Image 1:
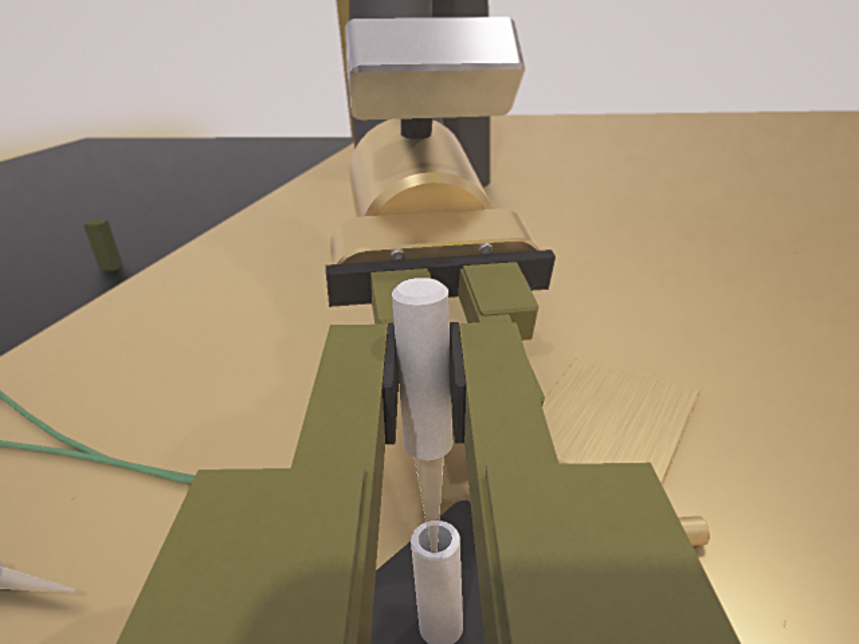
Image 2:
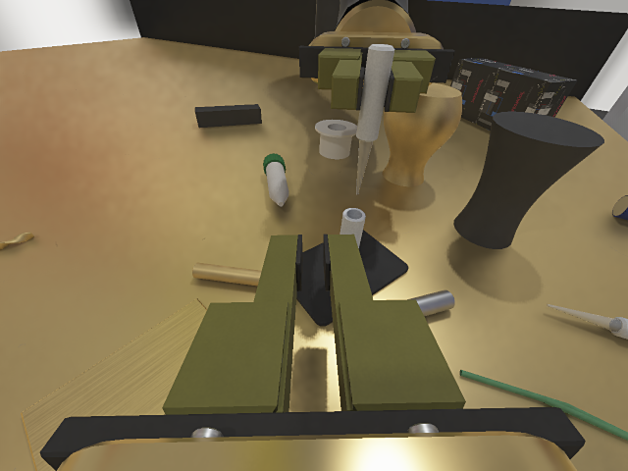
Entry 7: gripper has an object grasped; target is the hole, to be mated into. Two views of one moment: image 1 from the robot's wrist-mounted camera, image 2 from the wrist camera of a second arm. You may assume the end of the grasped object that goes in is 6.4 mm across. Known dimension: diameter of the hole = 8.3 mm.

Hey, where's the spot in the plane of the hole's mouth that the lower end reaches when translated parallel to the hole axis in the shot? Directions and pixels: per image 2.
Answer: [355, 204]
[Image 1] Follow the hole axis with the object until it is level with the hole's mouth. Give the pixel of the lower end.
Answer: [435, 571]
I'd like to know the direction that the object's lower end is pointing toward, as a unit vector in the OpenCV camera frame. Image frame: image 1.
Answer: [0.04, 0.88, 0.47]
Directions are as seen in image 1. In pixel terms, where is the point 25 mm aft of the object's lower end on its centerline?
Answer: [429, 468]
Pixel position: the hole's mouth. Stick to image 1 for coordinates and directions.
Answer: [435, 538]
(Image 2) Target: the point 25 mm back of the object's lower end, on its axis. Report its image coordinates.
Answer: [364, 149]
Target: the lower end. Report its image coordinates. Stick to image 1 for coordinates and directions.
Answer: [434, 552]
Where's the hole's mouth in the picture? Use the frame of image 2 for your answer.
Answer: [354, 214]
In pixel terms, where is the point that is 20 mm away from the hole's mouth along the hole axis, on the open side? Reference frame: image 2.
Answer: [360, 180]
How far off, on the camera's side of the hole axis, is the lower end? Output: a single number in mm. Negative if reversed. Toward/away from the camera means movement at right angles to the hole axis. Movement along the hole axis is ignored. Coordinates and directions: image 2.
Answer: -9.4
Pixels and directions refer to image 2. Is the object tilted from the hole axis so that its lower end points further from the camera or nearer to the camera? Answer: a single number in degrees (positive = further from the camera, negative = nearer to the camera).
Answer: 0.7
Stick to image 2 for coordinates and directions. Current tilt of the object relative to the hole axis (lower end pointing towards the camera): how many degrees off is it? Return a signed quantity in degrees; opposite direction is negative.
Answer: -0.7
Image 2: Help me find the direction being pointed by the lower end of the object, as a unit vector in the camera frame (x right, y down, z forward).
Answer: [-0.04, 0.74, 0.67]
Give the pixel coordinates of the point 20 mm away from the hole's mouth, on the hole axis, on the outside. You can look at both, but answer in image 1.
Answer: [431, 477]
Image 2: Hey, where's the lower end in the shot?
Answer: [357, 194]
